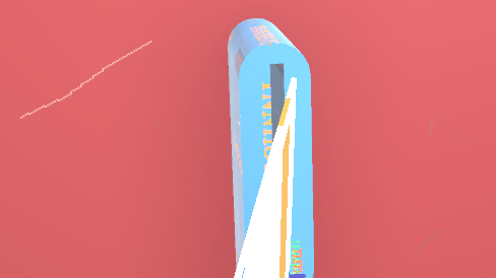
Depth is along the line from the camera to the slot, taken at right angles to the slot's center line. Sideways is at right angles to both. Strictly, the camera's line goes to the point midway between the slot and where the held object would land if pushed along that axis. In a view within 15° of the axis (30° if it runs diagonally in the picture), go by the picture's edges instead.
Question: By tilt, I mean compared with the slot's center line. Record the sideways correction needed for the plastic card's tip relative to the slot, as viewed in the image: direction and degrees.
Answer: Left, 19°
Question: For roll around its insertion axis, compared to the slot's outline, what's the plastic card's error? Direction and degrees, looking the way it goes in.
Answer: Clockwise 3°
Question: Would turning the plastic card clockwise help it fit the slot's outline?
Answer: No.
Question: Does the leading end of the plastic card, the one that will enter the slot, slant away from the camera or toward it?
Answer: toward
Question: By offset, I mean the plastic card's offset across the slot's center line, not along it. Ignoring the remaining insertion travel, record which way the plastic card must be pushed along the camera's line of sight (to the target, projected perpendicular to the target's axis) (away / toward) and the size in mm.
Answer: Away, 3.0 mm
